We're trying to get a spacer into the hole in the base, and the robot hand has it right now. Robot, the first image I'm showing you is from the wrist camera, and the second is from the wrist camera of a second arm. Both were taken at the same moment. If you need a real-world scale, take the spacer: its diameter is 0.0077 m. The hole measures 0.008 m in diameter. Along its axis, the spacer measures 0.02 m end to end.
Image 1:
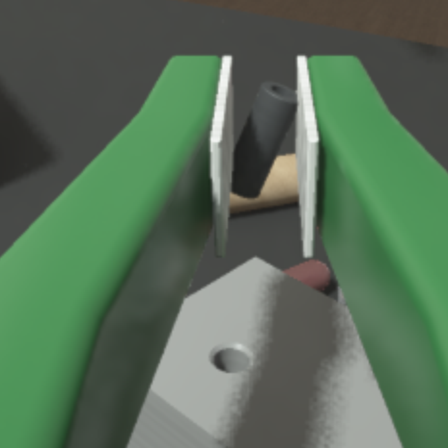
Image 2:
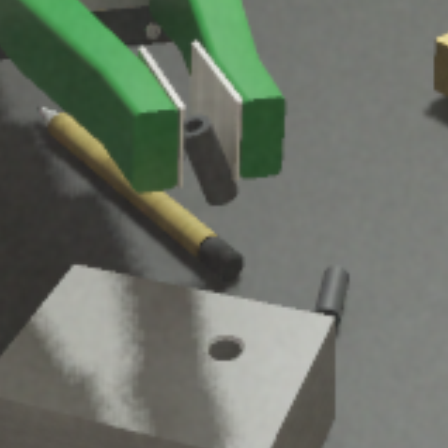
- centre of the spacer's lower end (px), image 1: (240, 186)
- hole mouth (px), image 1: (231, 357)
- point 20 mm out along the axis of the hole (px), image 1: (238, 287)
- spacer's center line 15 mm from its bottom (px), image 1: (270, 117)
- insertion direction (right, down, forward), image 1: [-0.09, 0.93, 0.34]
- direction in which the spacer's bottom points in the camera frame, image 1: [-0.37, 0.88, 0.28]
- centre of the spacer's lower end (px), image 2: (222, 194)
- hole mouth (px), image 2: (224, 347)
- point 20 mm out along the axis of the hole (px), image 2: (220, 279)
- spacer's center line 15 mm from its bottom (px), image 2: (201, 144)
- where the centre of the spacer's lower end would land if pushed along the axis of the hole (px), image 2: (230, 347)
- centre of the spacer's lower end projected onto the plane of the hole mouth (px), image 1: (226, 355)
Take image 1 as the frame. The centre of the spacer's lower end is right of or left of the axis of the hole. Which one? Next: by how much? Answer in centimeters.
0.12 cm left
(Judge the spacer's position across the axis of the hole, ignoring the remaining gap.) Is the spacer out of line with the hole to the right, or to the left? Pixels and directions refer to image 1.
left
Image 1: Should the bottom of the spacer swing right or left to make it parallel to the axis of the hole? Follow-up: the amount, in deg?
17° right
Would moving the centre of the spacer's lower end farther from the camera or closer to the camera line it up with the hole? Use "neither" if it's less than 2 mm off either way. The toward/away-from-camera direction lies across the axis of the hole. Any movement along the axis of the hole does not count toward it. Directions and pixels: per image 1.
neither
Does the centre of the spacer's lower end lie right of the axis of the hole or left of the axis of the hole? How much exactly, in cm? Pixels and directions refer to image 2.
0.13 cm right
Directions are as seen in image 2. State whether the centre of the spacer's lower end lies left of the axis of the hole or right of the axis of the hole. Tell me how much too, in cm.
0.13 cm right
